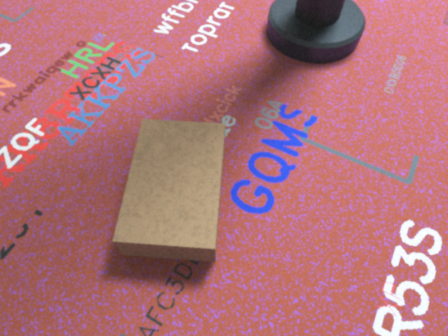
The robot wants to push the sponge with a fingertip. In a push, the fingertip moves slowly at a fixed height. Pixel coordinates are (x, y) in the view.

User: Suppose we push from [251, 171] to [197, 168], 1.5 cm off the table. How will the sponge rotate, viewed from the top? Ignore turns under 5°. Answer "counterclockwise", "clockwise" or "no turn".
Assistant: counterclockwise
